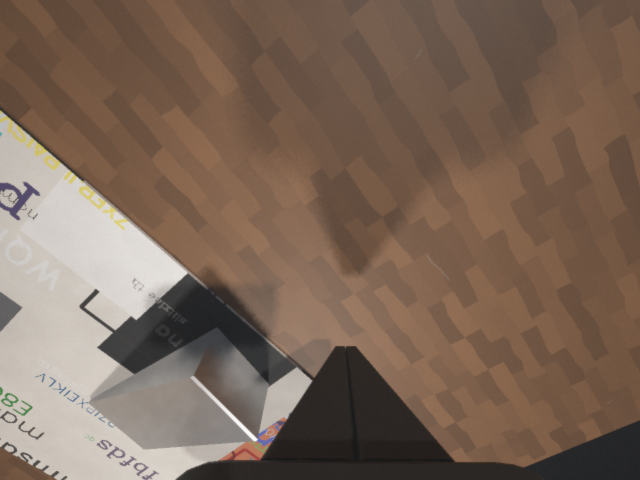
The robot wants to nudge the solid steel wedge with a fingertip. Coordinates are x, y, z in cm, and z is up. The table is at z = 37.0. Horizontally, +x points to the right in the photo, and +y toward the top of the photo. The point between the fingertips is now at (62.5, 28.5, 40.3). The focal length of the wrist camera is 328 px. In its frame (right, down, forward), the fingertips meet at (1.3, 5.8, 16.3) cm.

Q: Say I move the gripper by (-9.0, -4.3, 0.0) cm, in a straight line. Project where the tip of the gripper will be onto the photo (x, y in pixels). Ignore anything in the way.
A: (179, 417)

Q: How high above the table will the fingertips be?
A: 3.3 cm

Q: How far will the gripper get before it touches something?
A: About 5.8 cm
